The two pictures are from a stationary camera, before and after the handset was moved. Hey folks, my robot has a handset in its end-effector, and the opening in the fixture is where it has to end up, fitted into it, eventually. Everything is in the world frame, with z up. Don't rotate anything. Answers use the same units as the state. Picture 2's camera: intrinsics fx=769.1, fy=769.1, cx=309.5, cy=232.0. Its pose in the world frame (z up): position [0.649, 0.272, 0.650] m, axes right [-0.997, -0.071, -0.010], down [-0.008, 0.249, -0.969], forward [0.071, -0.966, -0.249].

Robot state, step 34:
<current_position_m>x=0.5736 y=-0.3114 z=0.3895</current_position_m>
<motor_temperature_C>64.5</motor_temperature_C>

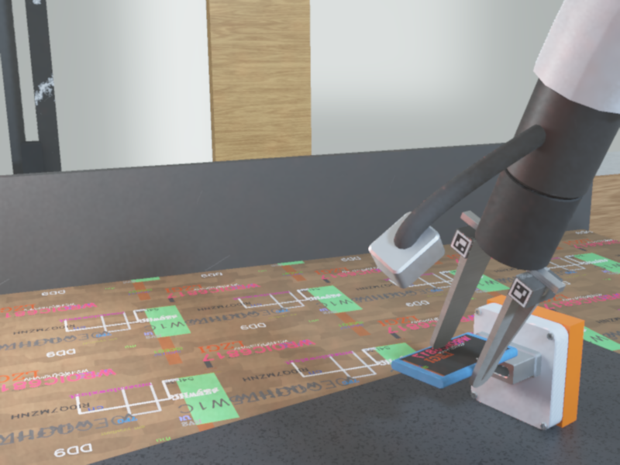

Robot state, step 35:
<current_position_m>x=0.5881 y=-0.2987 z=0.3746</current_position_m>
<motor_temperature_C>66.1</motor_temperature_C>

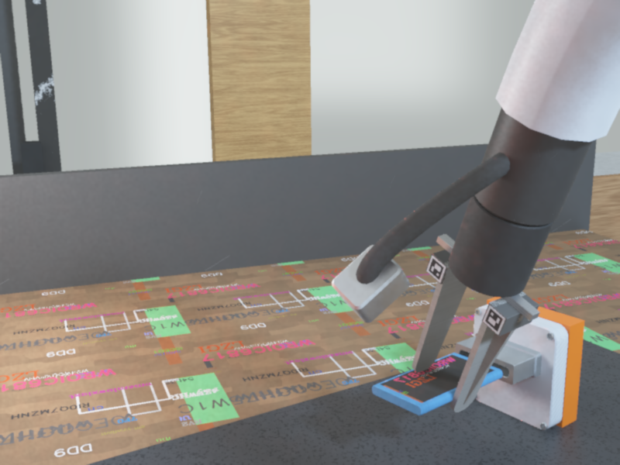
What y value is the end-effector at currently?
-0.2987
